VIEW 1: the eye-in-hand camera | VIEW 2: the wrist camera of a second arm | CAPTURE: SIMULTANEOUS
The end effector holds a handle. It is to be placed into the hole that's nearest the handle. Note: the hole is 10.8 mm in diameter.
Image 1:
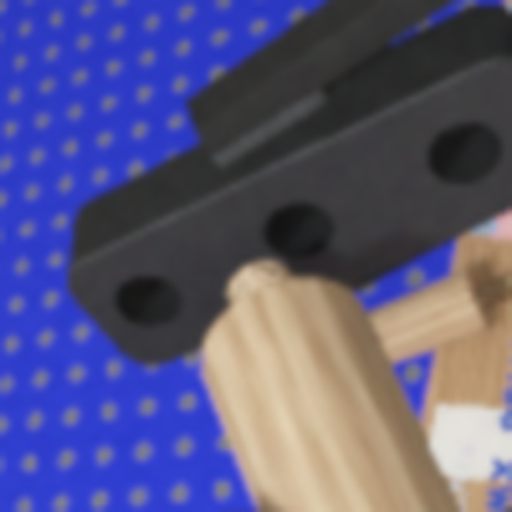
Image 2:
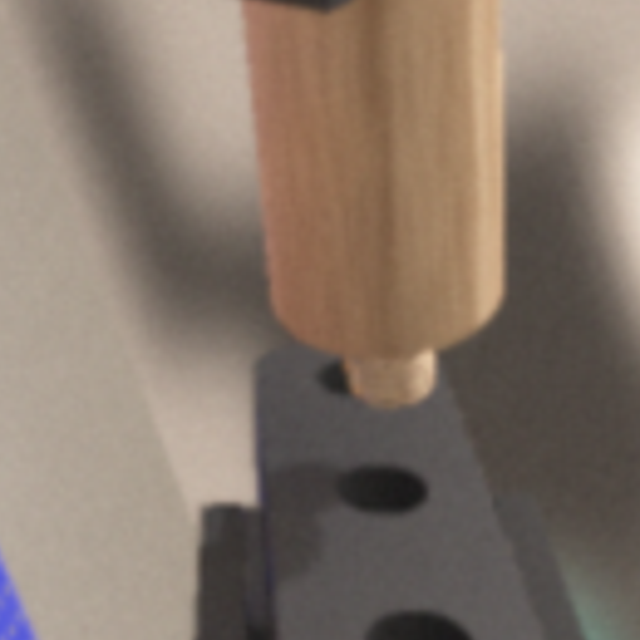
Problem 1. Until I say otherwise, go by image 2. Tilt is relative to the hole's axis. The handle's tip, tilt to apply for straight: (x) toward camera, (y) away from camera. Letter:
x
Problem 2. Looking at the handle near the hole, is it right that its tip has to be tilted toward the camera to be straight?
Yes
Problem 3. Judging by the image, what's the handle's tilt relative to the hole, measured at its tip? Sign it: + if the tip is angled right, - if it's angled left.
5°
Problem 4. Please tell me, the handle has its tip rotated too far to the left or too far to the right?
Too far to the right.
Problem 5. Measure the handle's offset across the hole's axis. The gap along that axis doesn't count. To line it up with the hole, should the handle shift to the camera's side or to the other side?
the camera's side
